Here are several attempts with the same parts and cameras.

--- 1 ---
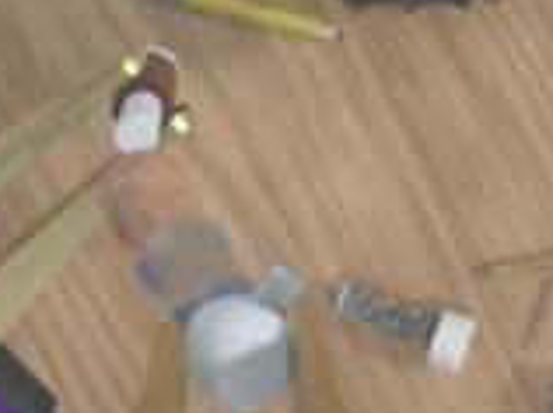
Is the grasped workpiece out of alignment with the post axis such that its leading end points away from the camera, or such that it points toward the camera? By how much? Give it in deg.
4° away
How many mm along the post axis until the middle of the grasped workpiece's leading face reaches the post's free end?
Can't tell exactly from this far: about 20 to 47 mm. A closer look would help.

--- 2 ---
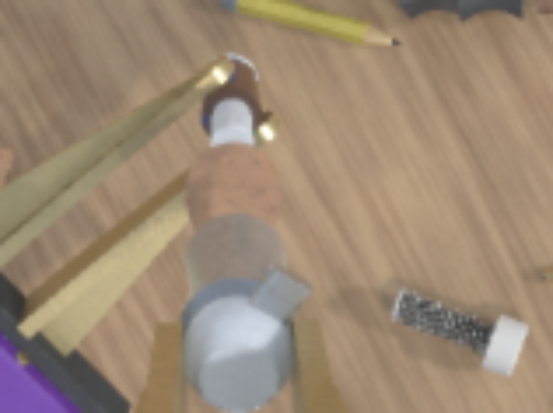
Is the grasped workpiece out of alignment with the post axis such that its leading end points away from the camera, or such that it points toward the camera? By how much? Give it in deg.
0°
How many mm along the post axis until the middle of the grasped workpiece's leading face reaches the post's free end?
Can't tell exactly from this far: about 17 to 45 mm. A closer look would help.

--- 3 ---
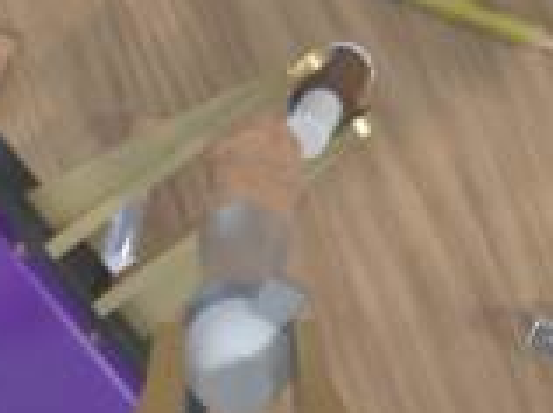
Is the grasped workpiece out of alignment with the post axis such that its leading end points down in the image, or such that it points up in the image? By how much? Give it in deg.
5° up
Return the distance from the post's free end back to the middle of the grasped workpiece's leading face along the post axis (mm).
14.5

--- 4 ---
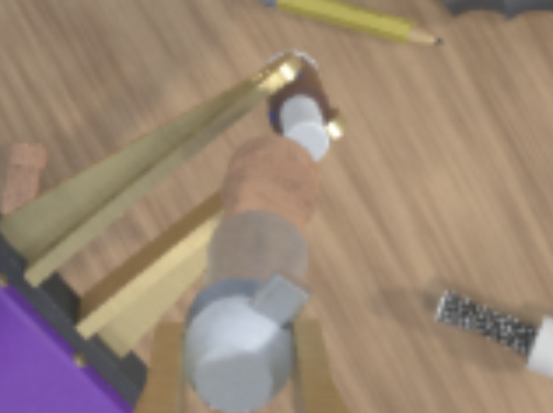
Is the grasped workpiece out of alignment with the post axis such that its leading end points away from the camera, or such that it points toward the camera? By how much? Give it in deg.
0°
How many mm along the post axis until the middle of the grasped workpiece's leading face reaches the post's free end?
Can't tell exactly from this far: about 13 to 40 mm. A closer look would help.

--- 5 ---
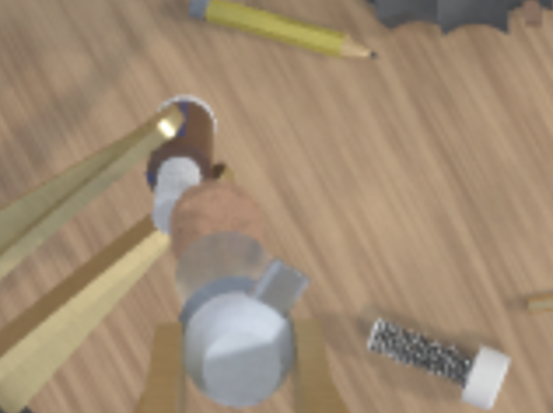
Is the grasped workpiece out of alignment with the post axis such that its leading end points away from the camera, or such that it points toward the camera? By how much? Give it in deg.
10° away
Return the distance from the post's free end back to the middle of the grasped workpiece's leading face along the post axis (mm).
2.0

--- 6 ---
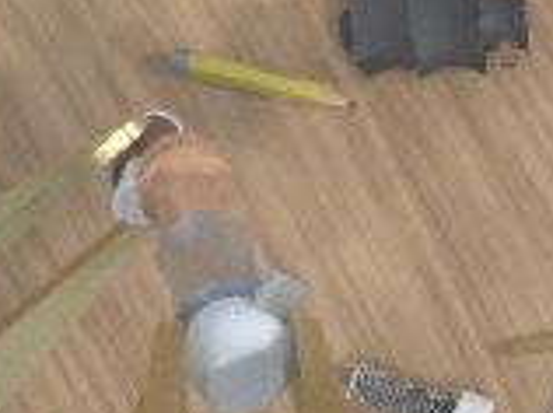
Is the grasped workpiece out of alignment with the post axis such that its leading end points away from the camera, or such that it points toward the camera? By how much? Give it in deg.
5° toward
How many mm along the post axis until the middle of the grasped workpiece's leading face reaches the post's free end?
Can't tell exactly from this far: about 0 to 18 mm. A closer look would help.

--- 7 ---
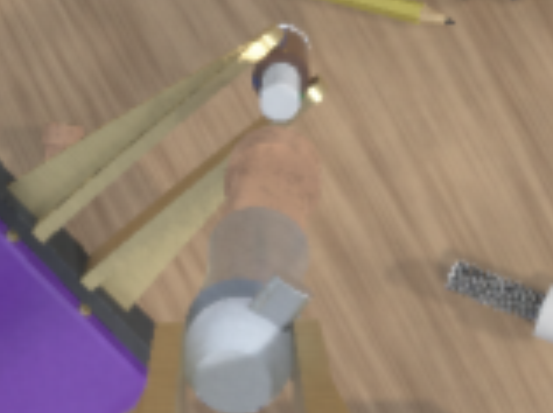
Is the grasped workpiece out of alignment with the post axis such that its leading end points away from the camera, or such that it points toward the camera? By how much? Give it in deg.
3° toward
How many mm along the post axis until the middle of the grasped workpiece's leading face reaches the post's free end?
Can't tell exactly from this far: about 38 to 67 mm. A closer look would help.

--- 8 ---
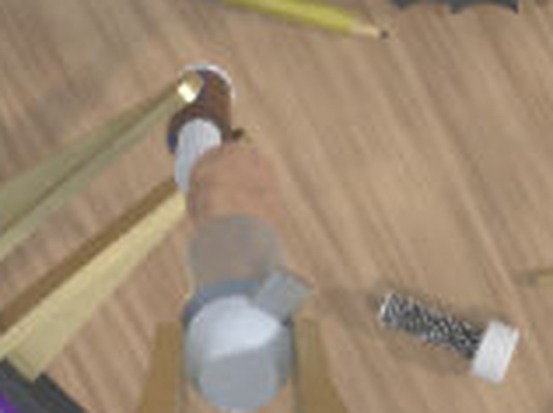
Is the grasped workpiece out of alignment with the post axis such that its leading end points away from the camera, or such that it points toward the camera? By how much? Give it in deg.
3° away
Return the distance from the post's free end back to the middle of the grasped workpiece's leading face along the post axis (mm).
10.4
